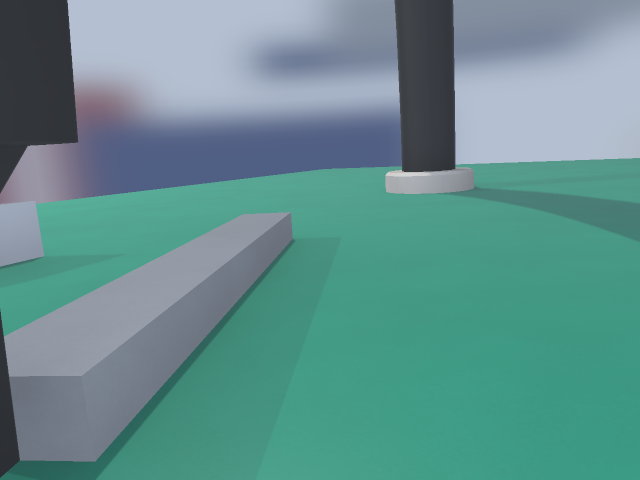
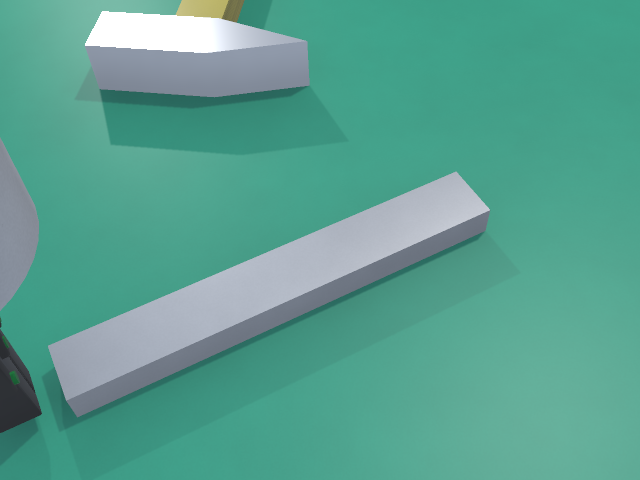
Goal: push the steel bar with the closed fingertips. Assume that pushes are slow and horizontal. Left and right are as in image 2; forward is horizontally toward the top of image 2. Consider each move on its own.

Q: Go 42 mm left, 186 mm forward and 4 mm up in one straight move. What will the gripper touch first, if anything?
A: Nothing

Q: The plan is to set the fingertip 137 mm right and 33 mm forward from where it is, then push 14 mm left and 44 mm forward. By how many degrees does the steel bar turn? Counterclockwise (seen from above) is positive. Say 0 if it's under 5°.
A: 21

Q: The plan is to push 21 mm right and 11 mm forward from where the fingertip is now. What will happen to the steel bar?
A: It slides along with almost no turn.
